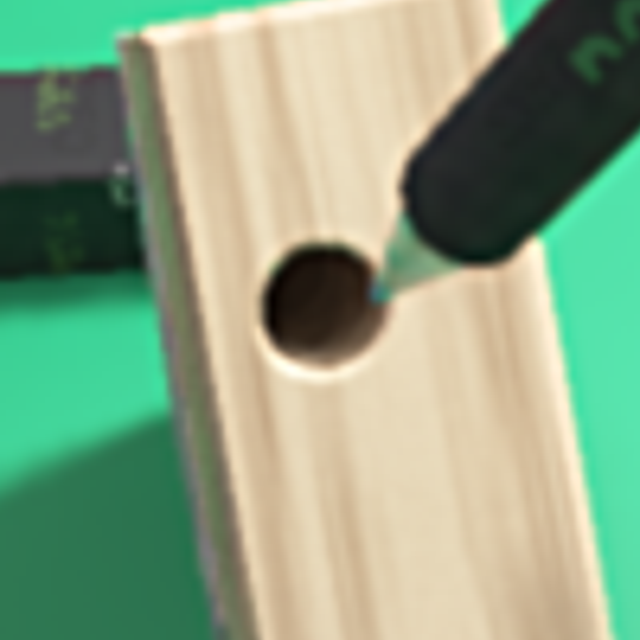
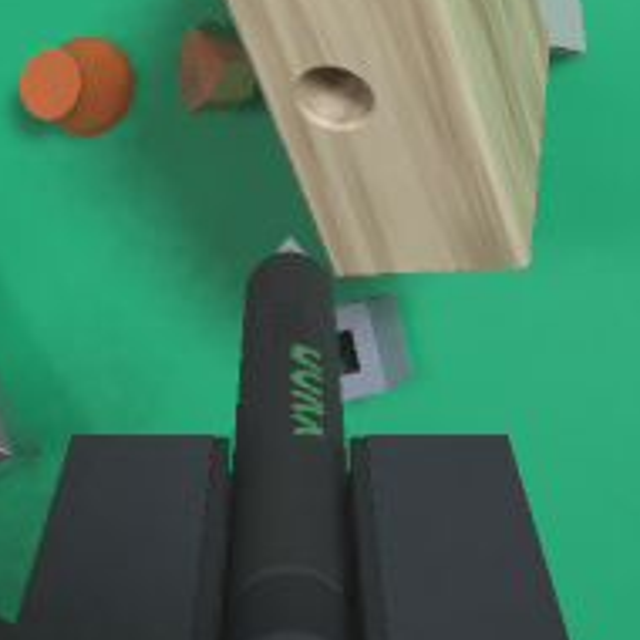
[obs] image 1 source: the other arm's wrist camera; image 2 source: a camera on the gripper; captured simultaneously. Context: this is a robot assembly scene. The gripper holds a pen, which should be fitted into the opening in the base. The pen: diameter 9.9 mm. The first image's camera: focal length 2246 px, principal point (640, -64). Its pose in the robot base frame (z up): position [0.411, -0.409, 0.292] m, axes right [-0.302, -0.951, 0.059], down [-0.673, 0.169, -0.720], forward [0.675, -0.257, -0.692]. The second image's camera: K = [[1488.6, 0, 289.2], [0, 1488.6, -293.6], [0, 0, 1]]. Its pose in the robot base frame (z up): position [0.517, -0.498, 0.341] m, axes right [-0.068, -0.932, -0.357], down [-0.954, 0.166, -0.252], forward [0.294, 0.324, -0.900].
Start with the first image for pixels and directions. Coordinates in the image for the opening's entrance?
(323, 309)
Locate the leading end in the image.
(376, 297)
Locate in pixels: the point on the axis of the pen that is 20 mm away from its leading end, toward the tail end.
(487, 178)
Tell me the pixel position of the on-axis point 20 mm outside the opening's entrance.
(353, 336)
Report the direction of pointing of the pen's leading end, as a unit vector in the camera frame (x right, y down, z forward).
[-0.45, 0.50, 0.74]
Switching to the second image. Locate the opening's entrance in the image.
(334, 98)
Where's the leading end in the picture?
(289, 242)
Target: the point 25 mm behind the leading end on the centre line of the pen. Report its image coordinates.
(289, 327)
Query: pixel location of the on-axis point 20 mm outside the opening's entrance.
(305, 206)
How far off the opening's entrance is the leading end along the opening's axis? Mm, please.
29.3 mm
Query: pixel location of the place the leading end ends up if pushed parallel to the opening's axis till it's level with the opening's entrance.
(334, 77)
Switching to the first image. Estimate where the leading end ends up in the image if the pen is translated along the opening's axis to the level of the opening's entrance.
(329, 263)
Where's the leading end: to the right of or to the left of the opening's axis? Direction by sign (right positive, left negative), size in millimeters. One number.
0.4
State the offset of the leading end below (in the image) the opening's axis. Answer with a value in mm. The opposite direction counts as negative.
-3.8
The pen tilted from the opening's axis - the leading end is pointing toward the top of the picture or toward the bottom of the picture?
Down
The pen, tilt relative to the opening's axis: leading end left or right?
Left
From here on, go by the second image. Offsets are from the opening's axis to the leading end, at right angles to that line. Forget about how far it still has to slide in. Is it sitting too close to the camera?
Yes
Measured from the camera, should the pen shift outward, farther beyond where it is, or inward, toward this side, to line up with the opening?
Outward
